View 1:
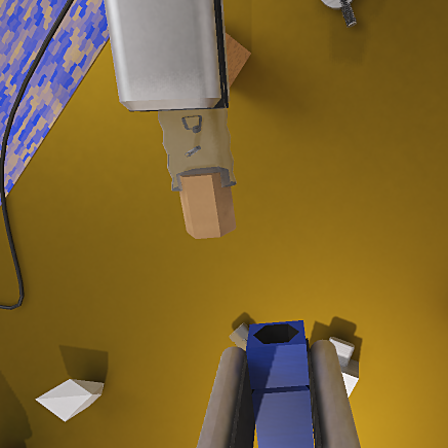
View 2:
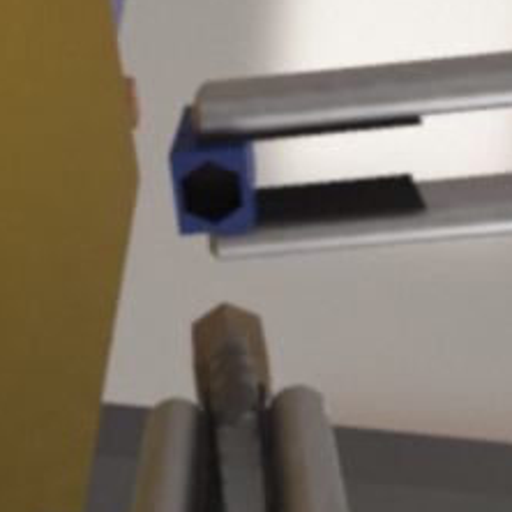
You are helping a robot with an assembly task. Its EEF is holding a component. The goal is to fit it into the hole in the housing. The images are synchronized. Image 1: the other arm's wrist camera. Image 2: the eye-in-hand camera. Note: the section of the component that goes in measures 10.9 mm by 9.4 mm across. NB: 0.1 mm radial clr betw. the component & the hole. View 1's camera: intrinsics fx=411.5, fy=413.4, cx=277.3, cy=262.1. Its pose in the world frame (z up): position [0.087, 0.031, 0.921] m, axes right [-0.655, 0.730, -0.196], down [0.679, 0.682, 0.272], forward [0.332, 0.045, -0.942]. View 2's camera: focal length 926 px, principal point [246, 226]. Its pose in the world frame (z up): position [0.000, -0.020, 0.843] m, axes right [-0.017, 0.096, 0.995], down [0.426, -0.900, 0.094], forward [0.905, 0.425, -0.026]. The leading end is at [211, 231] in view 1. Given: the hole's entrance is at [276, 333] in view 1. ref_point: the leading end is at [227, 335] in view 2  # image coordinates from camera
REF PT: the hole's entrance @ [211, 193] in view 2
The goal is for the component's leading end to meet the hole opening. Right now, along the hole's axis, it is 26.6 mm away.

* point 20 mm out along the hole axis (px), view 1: [268, 253]
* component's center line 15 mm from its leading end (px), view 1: [200, 160]
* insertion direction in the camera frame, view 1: [0.09, 0.95, 0.30]
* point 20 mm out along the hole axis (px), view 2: [203, 240]
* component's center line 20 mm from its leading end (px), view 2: [236, 415]
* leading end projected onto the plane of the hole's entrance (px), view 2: [233, 258]
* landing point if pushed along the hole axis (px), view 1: [227, 341]

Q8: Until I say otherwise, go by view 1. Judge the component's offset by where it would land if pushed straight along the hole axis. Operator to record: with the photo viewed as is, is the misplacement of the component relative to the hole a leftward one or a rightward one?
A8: Leftward

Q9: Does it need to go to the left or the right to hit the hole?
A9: right

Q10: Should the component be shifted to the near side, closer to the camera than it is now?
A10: No

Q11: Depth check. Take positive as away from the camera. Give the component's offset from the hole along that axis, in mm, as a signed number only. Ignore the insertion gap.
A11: -0.8

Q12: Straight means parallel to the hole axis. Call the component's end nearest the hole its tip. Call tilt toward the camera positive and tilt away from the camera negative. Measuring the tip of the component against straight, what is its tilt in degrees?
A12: -5°

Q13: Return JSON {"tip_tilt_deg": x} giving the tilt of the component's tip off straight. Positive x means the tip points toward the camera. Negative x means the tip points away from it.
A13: {"tip_tilt_deg": -5}

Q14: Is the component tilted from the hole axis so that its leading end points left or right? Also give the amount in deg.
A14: 1° right

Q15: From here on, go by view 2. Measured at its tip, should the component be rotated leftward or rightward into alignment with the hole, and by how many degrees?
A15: Rightward, 5°

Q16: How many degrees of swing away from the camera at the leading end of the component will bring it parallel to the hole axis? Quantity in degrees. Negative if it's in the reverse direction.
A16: -1
